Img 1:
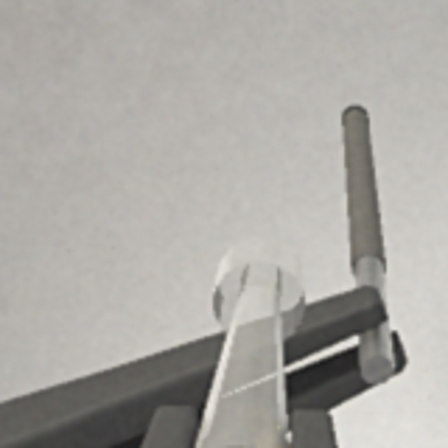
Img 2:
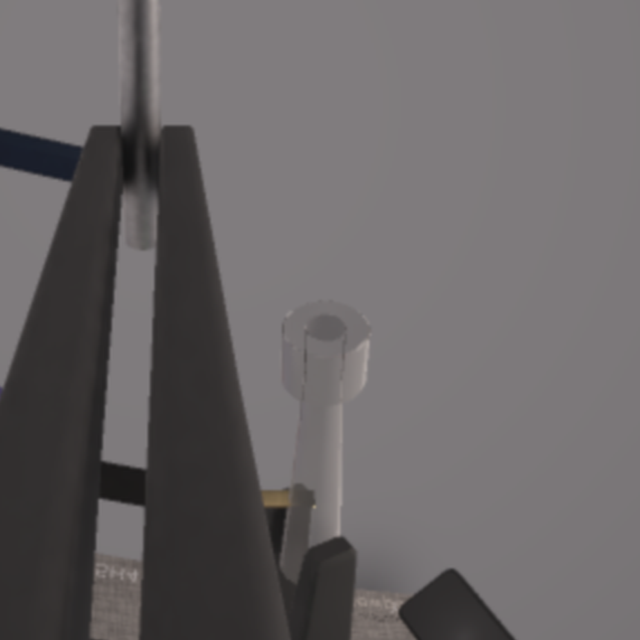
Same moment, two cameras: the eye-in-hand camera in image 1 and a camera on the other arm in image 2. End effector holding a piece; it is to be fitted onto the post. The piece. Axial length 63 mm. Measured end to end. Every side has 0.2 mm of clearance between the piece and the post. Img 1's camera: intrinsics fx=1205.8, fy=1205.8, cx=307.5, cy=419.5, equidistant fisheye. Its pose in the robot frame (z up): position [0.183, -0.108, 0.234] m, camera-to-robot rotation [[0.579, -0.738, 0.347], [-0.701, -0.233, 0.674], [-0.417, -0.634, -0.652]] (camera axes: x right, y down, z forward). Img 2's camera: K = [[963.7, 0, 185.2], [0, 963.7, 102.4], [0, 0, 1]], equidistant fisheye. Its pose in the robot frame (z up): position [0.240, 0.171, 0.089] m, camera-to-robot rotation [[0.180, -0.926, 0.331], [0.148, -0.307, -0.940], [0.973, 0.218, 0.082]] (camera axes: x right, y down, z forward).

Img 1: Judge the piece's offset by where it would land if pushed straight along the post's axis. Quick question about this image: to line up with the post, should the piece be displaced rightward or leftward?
It should be displaced rightward.

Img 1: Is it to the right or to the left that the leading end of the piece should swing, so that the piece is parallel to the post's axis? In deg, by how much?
0 degrees

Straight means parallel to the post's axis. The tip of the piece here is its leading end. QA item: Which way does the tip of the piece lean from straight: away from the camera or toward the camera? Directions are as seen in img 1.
The tip leans 3° away from the camera.

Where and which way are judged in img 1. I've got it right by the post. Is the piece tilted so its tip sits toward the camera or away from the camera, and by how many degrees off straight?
Tip away from the camera, 3°

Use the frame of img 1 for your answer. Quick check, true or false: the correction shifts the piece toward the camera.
False

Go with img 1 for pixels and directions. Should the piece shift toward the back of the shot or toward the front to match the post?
Toward the back
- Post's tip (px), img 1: [377, 370]
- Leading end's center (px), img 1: [261, 278]
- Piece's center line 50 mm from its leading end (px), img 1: [243, 436]
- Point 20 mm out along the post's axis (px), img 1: [382, 432]
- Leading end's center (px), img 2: [326, 327]
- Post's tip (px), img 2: [143, 239]
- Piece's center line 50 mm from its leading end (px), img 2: [312, 525]
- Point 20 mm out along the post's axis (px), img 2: [145, 338]
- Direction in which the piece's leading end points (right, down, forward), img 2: [-0.04, -0.89, -0.46]
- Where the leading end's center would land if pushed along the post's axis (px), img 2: [332, 270]
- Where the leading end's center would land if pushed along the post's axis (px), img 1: [264, 250]

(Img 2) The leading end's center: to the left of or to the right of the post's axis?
Right

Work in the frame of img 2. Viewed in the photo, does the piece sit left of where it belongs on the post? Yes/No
No
